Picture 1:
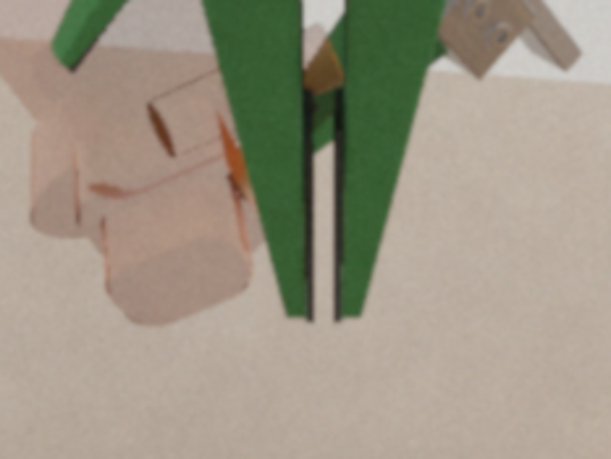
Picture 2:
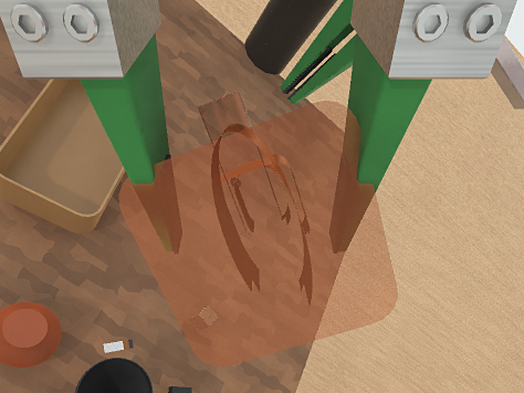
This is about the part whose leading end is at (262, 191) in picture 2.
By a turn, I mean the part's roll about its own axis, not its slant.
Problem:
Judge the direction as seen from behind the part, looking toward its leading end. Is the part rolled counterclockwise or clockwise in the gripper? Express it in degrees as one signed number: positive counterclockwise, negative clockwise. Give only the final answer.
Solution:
20
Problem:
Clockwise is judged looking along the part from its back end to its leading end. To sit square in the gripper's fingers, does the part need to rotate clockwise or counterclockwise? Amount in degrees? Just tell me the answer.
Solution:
Clockwise, 20°
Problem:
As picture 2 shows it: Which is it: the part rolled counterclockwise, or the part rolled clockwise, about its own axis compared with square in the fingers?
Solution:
Counterclockwise
